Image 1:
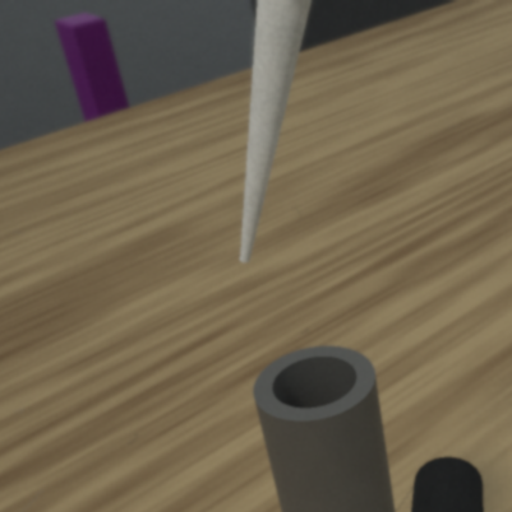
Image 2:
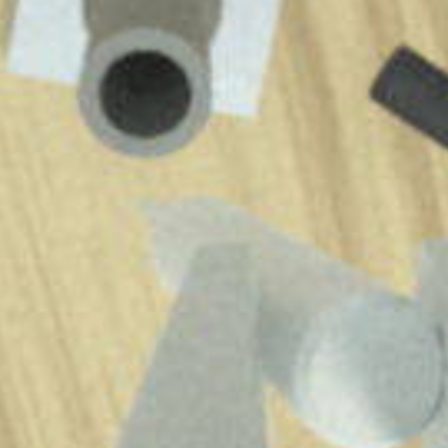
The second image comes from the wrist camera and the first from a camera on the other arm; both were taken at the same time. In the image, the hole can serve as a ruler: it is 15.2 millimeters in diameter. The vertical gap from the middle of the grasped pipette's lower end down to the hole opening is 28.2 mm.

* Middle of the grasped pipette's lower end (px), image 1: (244, 260)
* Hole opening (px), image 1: (314, 381)
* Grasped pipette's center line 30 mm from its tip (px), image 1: (271, 83)
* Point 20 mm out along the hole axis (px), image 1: (296, 287)
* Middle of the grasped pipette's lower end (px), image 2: (141, 203)
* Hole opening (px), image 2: (145, 94)
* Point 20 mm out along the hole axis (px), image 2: (141, 135)
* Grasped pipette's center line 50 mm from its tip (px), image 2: (207, 251)
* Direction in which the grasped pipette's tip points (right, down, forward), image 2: [-0.17, 0.00, 0.99]
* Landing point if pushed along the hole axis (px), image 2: (145, 139)
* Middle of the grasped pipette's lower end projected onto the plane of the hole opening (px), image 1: (275, 397)

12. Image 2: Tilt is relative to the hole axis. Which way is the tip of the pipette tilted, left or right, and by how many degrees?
Left, 8.8 degrees

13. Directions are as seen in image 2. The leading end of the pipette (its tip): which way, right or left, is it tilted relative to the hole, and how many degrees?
Left, 8.8°

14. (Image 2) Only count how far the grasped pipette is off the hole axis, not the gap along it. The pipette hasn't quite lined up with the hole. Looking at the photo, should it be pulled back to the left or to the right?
It should be pulled back to the left.

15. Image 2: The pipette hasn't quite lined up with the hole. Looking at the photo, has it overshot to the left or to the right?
It has overshot to the right.

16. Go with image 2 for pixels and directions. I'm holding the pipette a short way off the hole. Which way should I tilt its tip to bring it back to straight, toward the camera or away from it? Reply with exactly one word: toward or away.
toward

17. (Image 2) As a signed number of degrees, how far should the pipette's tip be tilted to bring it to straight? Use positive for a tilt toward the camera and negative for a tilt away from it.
+16.0°

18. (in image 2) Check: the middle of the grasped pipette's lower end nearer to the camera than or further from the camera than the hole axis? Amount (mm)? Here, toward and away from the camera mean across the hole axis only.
Further, 7.6 mm

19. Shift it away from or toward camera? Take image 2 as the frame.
Toward

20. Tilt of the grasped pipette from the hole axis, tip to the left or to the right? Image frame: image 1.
Left

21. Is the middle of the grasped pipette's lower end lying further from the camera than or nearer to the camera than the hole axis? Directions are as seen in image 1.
Nearer

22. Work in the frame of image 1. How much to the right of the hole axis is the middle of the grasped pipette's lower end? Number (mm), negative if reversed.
-7.2

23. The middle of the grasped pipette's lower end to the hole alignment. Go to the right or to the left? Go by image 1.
Right
